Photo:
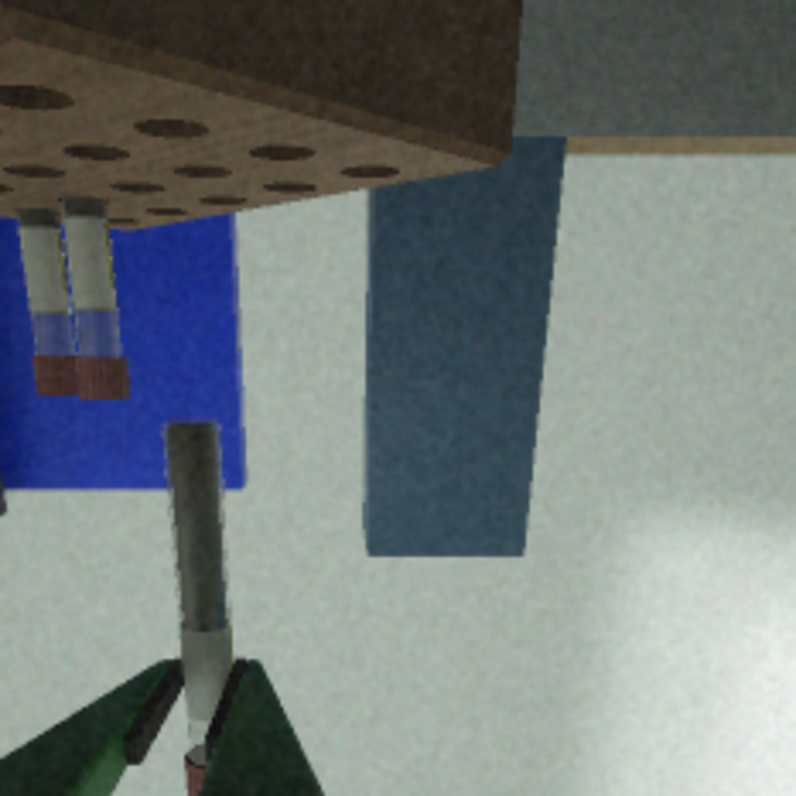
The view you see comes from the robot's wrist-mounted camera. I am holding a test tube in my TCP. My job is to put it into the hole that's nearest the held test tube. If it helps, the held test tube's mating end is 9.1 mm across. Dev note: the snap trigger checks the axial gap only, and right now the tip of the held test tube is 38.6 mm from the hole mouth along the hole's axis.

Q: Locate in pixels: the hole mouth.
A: [171, 129]
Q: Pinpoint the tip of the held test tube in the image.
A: [190, 420]
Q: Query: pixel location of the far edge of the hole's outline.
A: [172, 138]
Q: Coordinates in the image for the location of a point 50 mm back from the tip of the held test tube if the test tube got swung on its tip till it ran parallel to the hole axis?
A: [210, 703]
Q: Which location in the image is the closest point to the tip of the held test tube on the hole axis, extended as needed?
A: [191, 419]
